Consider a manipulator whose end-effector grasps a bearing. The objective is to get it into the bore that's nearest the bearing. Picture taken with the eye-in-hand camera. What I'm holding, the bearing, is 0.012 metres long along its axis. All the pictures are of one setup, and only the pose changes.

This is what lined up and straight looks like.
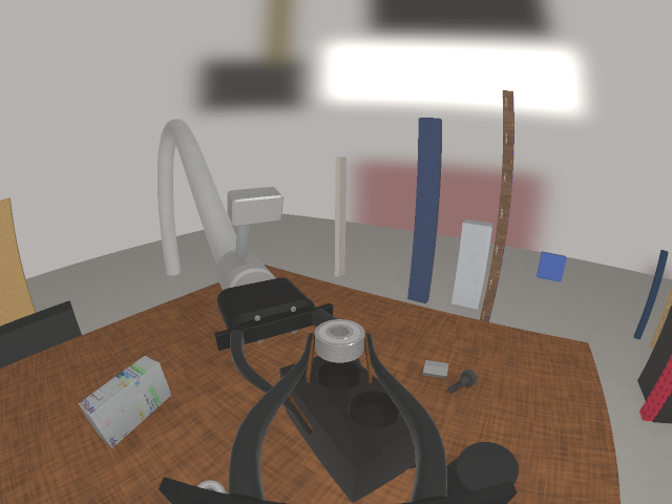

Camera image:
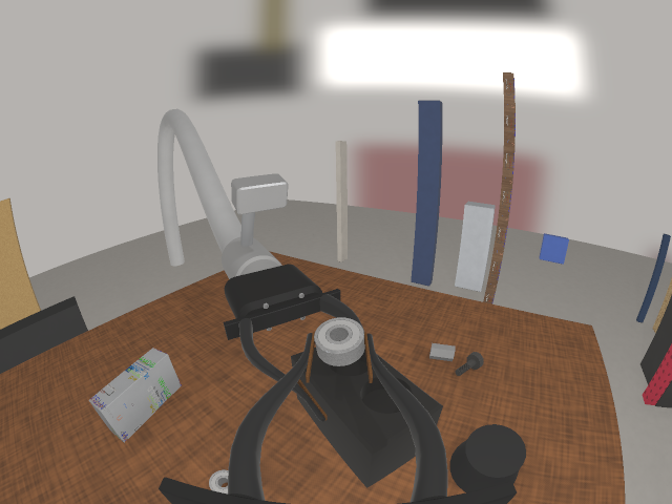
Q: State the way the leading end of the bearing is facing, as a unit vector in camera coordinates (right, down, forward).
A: [0.10, 0.86, 0.49]

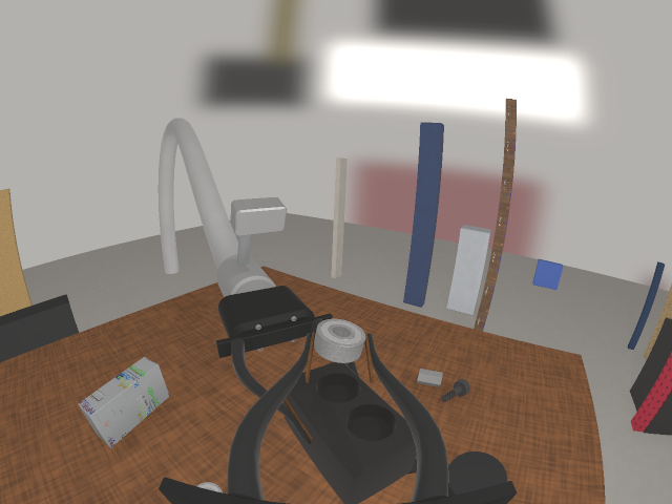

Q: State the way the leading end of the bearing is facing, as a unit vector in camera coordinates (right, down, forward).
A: [-0.20, 0.94, 0.28]

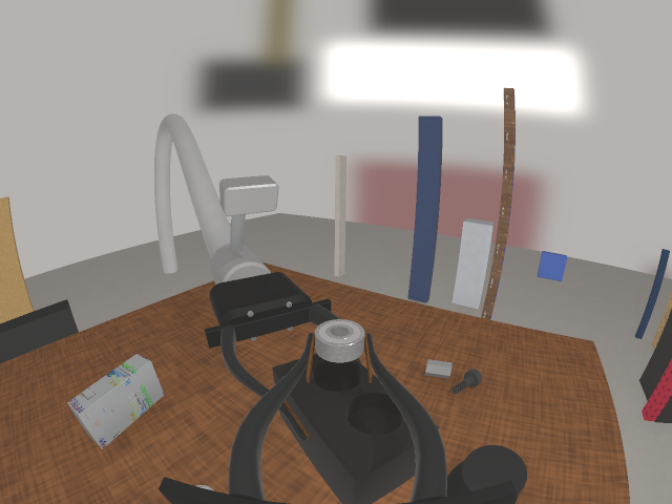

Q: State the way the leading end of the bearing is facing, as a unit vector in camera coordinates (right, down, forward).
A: [0.00, 0.96, 0.28]

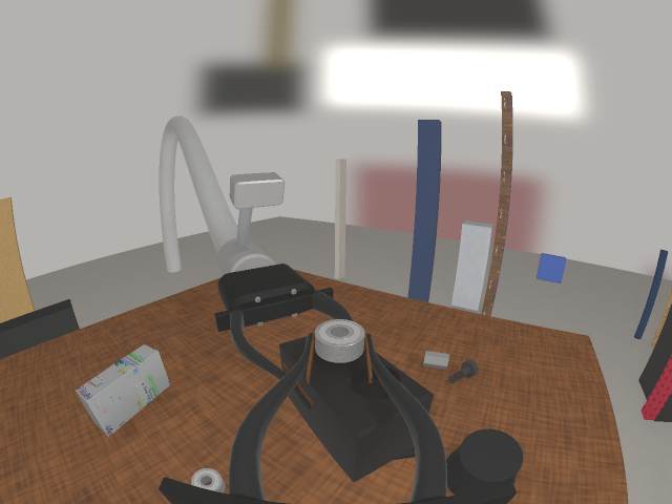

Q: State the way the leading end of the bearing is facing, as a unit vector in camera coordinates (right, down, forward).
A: [-0.01, 0.96, 0.30]

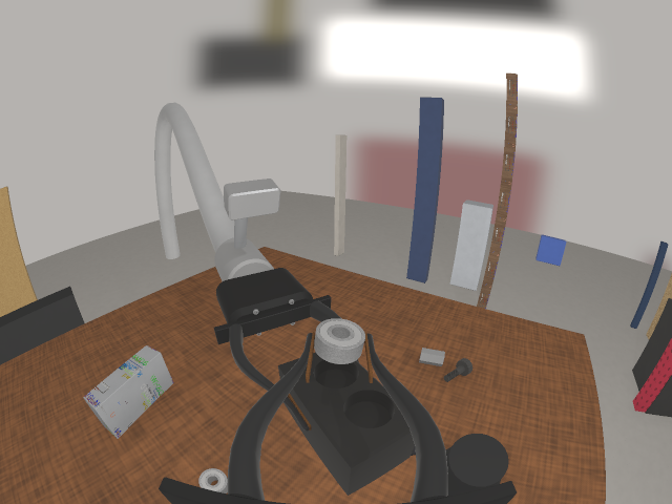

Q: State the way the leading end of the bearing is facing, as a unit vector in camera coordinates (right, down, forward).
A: [-0.13, 0.92, 0.36]

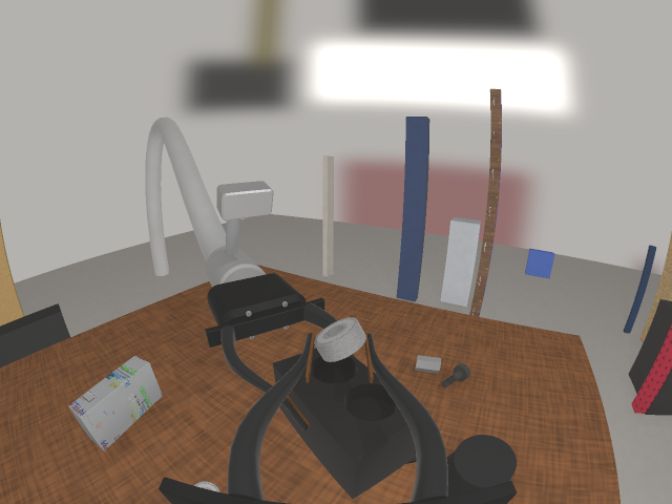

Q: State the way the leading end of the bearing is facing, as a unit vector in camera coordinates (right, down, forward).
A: [0.47, 0.88, 0.11]

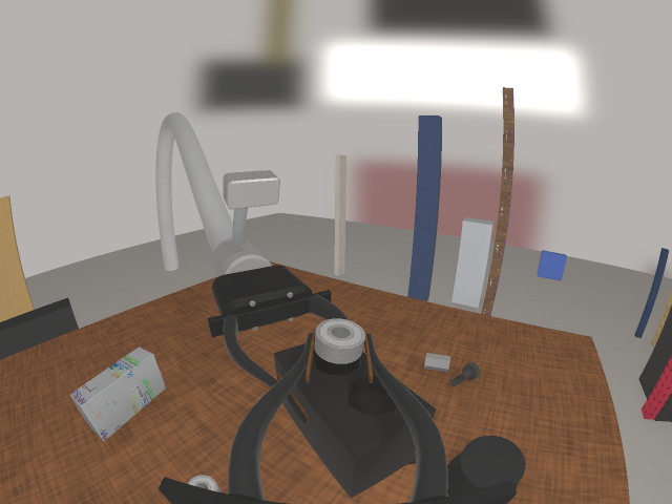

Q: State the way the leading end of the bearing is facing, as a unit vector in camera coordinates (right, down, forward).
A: [-0.11, 0.93, 0.35]
